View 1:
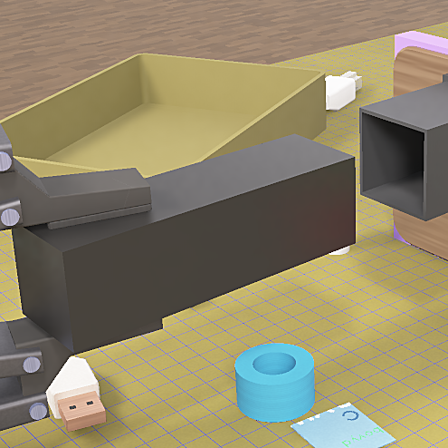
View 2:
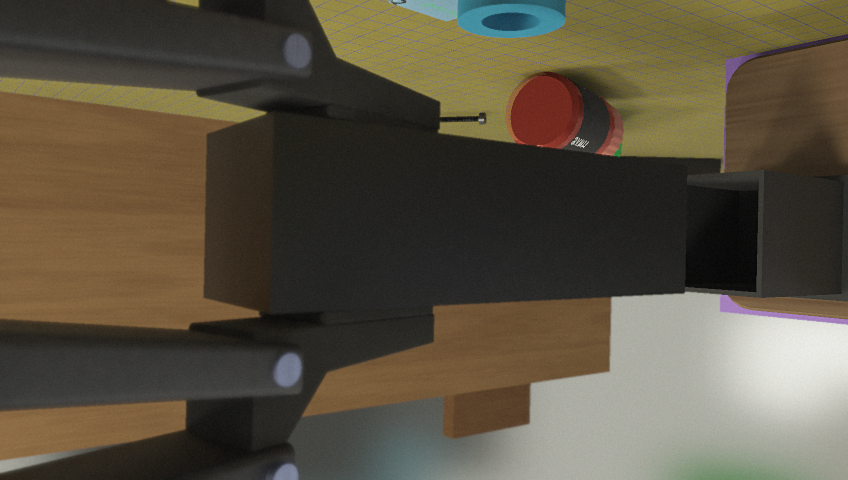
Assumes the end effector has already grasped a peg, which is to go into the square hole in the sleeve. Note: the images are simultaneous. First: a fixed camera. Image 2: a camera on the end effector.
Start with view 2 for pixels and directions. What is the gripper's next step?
It's lined up and straight, so push it straight in.
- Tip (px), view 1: (324, 187)
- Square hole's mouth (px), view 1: (392, 163)
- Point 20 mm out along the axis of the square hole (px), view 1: (347, 179)
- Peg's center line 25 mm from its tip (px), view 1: (262, 208)
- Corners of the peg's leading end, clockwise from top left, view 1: (294, 133), (355, 156), (355, 243), (296, 216)
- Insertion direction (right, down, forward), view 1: [0.76, -0.27, 0.59]
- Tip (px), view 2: (633, 229)
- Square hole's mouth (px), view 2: (704, 233)
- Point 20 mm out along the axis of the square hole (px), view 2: (658, 231)
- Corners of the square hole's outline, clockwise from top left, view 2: (658, 181), (759, 175), (756, 292), (656, 284)
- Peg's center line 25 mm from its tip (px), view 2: (561, 226)
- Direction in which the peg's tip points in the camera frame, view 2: [0.81, 0.02, 0.58]
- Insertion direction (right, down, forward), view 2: [0.81, 0.02, 0.58]
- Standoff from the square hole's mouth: 29.8 mm
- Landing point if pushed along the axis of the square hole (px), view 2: (704, 233)
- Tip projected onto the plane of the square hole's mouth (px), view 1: (392, 164)

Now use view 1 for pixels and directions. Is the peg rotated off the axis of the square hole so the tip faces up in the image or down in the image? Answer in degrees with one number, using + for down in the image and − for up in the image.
0
